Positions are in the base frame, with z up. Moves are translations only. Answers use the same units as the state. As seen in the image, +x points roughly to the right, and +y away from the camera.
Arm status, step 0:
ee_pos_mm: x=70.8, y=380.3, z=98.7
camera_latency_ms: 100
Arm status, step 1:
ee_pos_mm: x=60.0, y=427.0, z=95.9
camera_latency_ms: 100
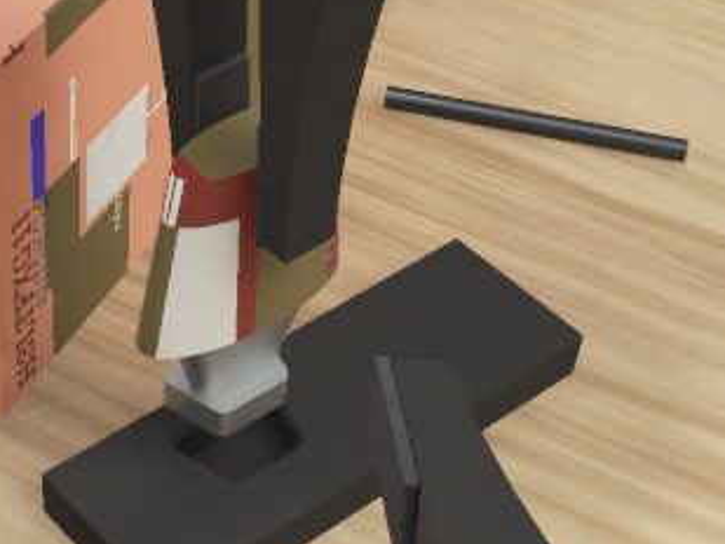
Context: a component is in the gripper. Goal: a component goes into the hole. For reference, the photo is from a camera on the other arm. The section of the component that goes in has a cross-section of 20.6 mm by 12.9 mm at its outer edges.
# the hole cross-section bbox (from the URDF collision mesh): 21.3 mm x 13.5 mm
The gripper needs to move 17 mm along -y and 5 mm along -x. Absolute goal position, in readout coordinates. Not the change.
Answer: x=55.0, y=410.0, z=95.9
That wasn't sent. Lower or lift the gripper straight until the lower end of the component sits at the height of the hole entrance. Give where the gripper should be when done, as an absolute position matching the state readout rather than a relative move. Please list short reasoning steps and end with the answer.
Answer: Now at x=60.0, y=427.0, z=95.9
Move by x=0.0, y=0.0, z=-5.8
x: 60.0 + 0.0 = 60.0
y: 427.0 + 0.0 = 427.0
z: 95.9 - 5.8 = 90.1
Answer: x=60.0, y=427.0, z=90.1
